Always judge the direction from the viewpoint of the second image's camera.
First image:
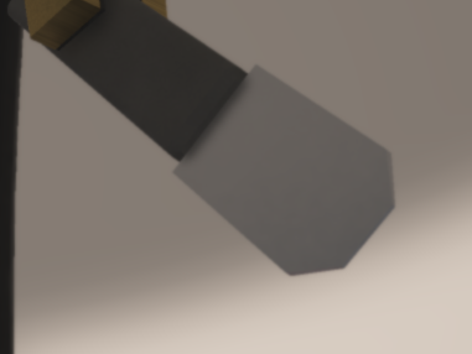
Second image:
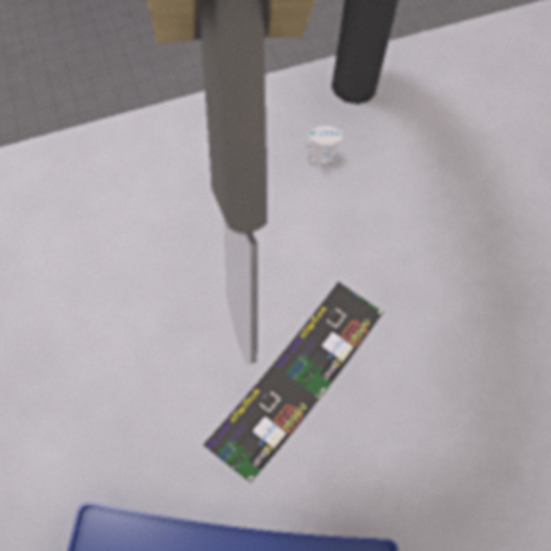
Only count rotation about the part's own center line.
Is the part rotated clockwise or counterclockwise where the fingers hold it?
Counterclockwise

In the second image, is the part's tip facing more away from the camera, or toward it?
Away
